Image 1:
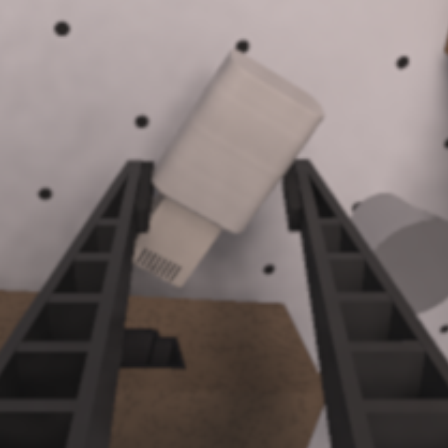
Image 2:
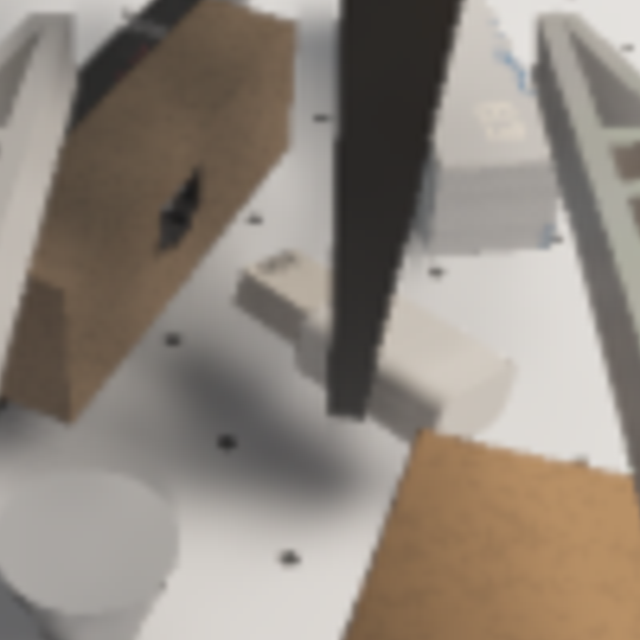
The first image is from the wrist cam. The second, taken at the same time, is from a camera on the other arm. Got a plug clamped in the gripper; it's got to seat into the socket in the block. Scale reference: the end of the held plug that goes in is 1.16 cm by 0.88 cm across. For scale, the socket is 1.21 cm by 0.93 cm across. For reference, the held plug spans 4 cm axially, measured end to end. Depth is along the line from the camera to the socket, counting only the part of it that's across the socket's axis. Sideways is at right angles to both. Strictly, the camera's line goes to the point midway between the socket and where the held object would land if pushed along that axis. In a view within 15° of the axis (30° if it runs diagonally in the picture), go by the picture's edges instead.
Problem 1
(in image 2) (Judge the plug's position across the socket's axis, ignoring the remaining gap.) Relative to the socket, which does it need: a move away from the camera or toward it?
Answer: toward
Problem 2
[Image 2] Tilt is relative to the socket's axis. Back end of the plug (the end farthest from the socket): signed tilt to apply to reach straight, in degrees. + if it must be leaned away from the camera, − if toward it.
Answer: 15°
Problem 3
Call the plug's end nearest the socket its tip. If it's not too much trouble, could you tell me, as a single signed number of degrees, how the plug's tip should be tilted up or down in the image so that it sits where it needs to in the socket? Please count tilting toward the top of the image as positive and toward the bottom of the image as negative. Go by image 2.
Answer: -12°
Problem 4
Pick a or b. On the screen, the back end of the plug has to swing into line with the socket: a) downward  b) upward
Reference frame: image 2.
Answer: b
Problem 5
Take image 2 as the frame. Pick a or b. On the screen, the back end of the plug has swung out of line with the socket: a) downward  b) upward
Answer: a
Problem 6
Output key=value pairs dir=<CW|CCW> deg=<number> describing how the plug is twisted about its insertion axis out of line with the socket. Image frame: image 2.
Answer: dir=CW deg=14
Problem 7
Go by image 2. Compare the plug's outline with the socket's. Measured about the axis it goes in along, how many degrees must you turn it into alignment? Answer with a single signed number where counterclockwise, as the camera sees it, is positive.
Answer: +14 degrees
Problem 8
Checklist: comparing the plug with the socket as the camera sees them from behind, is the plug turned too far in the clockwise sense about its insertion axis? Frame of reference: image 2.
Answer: Yes
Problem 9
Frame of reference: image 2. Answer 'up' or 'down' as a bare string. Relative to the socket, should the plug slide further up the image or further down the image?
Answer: up
